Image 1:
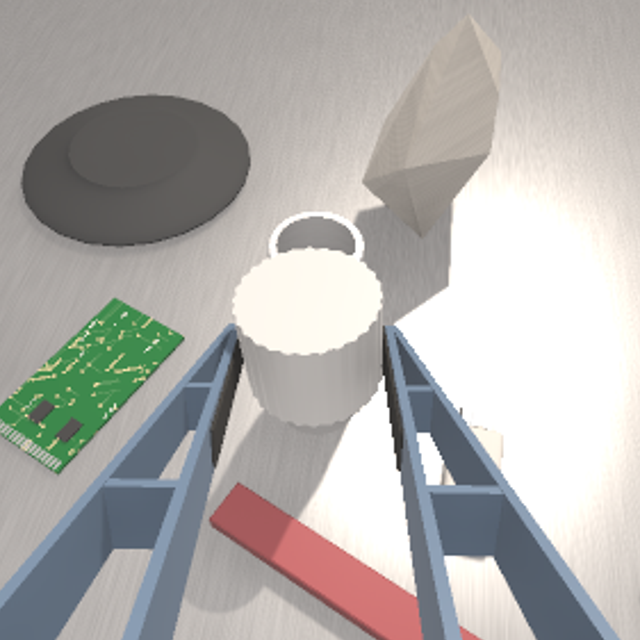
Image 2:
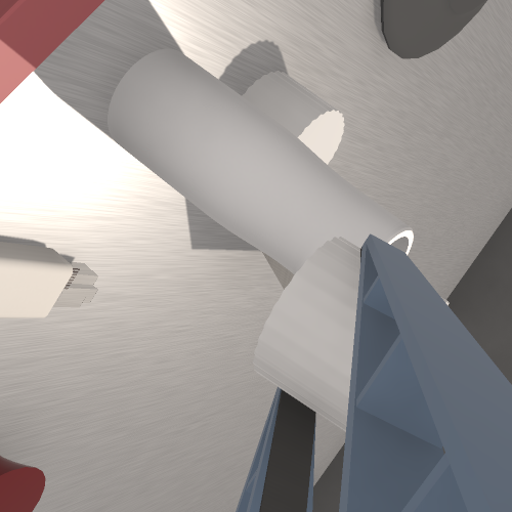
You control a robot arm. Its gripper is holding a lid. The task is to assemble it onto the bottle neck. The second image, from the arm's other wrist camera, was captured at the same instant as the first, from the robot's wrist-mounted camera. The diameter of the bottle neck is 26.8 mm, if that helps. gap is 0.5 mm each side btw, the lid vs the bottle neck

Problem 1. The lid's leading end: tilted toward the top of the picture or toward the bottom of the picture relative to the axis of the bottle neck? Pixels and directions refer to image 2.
down

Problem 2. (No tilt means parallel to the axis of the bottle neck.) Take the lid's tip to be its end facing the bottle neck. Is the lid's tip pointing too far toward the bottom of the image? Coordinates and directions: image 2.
Yes

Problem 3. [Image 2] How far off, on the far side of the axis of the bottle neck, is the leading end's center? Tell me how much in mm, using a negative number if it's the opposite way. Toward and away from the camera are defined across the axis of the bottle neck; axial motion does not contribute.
-39.4

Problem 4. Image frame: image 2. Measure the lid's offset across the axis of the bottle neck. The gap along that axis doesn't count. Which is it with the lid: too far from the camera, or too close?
Too close to the camera, 39.4 mm.

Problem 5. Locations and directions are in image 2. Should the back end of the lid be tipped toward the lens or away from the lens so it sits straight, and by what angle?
Toward the lens, 4°

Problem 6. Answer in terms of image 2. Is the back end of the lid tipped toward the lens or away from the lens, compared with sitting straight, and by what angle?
Away from the lens, 4°

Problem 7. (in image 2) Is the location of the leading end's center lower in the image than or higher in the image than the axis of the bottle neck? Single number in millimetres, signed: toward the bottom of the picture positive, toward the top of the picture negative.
16.2
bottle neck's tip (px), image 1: (316, 244)
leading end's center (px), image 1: (315, 370)
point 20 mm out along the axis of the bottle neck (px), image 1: (315, 188)
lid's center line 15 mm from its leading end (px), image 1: (310, 327)
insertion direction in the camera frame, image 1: [0.01, 0.59, 0.81]
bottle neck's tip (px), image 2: (380, 273)
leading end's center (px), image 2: (301, 305)
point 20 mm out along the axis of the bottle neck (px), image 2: (444, 322)
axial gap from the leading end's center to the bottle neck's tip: 2.0 mm
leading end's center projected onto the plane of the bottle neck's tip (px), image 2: (293, 299)
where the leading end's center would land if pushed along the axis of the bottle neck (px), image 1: (315, 375)

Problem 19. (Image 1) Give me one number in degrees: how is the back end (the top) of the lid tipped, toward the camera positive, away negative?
-6°

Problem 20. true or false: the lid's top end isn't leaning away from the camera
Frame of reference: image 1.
false

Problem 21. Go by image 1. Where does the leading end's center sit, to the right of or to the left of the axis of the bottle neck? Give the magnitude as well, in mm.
0.3 mm left

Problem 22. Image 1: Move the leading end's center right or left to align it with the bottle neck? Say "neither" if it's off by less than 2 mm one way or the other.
neither
